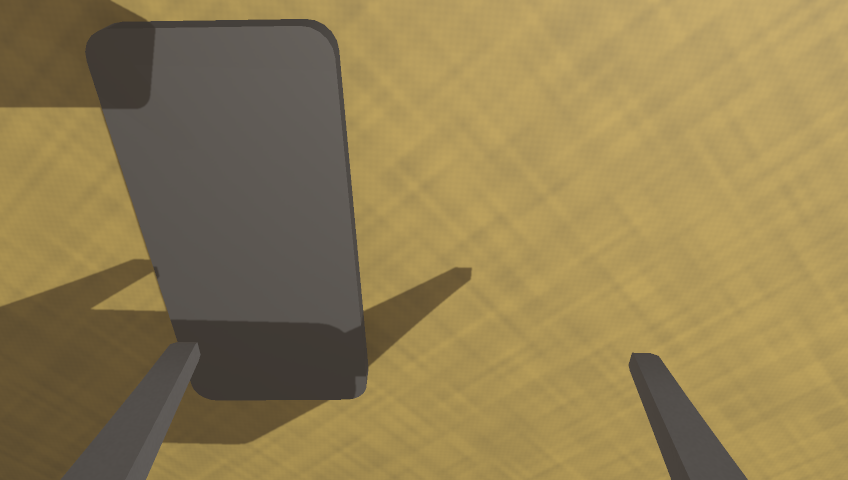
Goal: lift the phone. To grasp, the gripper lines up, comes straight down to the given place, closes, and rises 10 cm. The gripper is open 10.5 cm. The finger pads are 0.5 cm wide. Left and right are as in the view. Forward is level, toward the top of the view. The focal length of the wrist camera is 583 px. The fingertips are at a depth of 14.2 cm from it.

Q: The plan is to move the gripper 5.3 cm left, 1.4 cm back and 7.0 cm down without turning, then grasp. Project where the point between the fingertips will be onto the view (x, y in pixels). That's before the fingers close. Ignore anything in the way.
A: [270, 246]

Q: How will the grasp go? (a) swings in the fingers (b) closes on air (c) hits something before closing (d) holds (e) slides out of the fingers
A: d

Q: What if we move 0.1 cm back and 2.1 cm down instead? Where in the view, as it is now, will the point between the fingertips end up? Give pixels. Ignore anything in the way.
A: [416, 301]

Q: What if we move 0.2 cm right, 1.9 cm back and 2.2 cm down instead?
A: [424, 350]
